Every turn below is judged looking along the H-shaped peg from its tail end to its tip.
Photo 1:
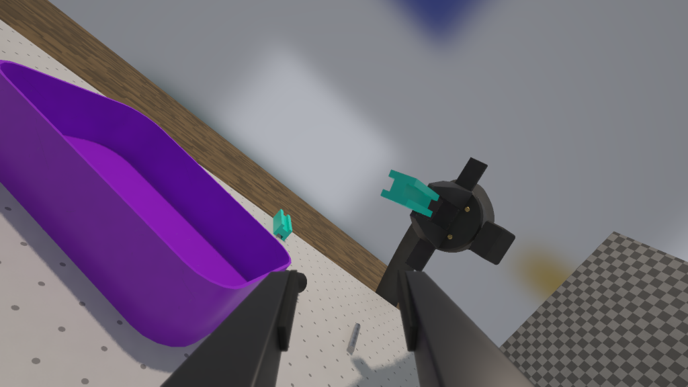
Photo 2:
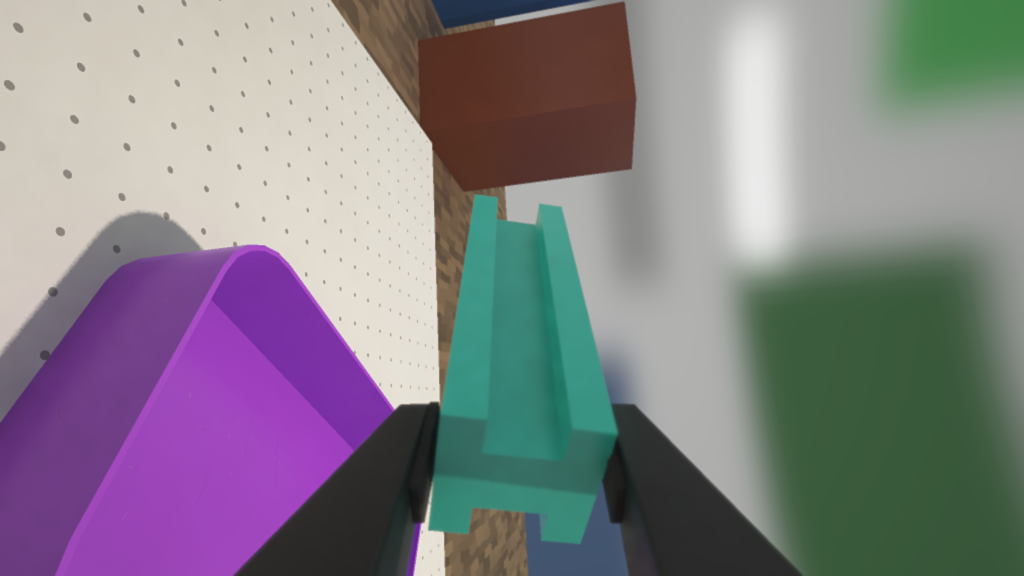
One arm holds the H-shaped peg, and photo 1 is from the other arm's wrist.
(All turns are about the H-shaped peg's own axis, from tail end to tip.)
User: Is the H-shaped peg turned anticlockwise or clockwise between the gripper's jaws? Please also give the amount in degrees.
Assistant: 9° clockwise
